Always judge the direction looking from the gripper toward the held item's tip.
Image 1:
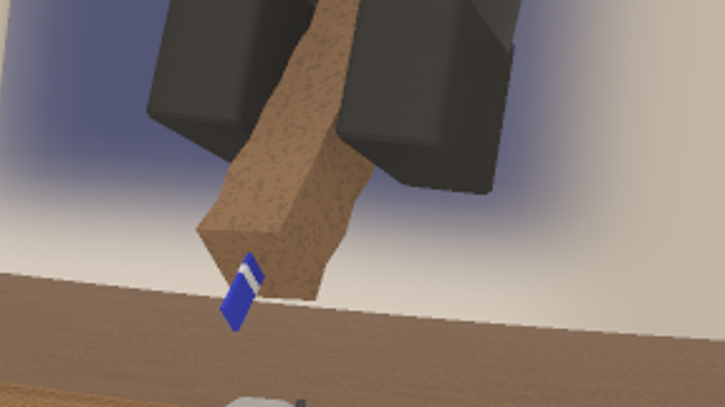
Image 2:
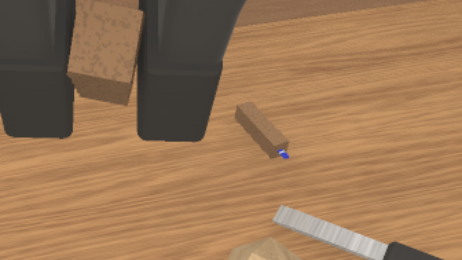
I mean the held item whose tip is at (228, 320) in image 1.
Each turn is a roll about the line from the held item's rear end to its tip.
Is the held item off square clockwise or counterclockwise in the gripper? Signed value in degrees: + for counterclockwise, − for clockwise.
-9
